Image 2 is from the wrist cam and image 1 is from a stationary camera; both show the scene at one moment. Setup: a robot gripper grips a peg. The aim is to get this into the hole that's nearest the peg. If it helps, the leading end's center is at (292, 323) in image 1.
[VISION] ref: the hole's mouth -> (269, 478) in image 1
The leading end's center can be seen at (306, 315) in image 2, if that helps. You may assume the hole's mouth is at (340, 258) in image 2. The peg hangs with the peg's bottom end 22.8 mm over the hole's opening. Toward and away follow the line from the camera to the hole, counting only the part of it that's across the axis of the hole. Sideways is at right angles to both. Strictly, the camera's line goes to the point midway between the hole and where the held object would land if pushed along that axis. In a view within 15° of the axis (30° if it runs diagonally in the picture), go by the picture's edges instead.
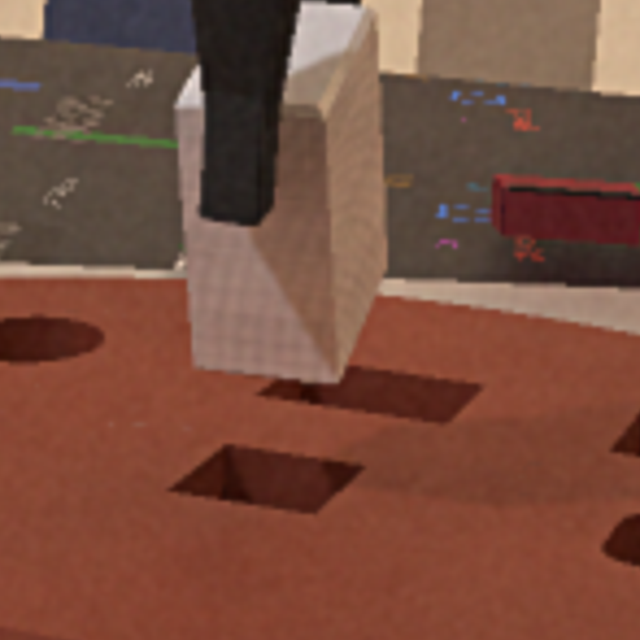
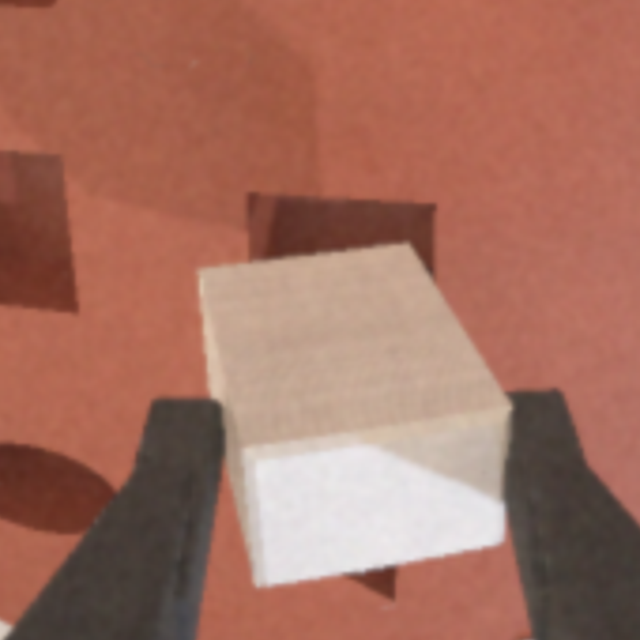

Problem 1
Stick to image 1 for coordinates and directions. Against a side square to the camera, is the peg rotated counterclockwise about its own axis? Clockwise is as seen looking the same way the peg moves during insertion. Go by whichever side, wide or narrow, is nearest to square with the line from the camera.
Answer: No

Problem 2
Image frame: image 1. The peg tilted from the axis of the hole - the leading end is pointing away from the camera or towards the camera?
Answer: Away

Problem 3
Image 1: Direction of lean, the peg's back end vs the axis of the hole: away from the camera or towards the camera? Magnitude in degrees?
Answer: Towards, 21.7°

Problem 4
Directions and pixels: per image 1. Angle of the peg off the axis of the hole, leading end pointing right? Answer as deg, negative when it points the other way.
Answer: 6.8

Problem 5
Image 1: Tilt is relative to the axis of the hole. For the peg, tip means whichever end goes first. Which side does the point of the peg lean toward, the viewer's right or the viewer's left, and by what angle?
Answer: The viewer's right, 6.8°
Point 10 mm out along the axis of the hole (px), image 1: (274, 410)
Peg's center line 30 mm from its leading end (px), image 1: (282, 143)
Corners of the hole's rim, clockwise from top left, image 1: (165, 491), (226, 443), (367, 465), (314, 515)
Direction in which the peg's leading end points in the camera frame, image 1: [0.07, 0.90, 0.44]
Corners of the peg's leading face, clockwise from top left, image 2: (206, 271), (398, 248), (399, 355), (216, 380)
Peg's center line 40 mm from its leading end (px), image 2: (372, 479)
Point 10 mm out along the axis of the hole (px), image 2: (329, 285)
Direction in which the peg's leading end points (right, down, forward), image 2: [-0.25, -0.33, 0.91]
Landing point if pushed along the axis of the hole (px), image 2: (333, 250)
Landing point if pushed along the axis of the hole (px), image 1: (279, 477)

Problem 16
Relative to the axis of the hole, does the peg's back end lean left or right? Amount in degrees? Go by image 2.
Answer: Right, 21.6°

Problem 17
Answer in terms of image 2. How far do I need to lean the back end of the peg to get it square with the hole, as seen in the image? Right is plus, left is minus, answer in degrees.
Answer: -21.6°
